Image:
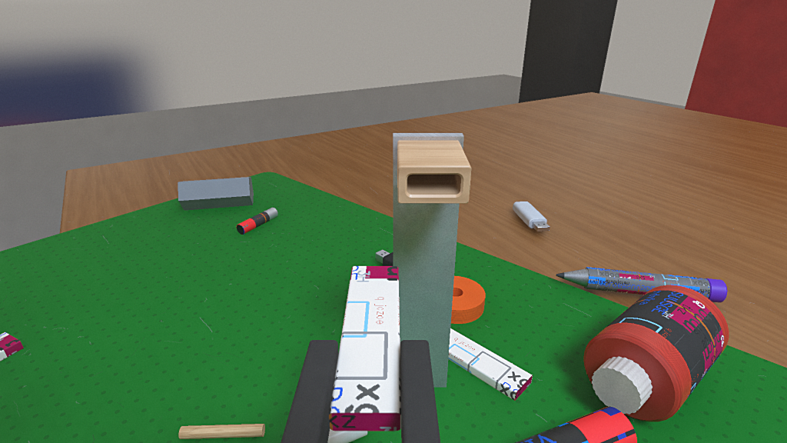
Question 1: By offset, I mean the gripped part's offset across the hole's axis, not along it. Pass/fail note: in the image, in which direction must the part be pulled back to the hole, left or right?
Right

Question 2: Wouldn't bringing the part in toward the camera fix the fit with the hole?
Yes

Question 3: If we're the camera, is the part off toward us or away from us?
away from us
